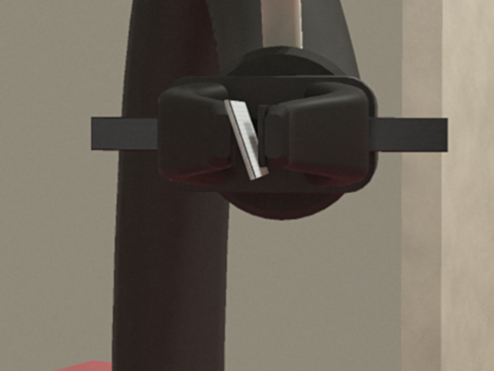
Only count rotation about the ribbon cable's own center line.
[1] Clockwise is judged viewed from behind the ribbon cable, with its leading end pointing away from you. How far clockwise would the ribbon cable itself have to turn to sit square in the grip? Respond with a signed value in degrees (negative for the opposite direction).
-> -19
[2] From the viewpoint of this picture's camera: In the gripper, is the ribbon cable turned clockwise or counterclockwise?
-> counterclockwise
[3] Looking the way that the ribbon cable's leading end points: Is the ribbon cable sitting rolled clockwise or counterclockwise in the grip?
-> clockwise
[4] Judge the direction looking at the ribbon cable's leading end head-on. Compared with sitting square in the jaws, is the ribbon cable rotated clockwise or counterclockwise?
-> counterclockwise
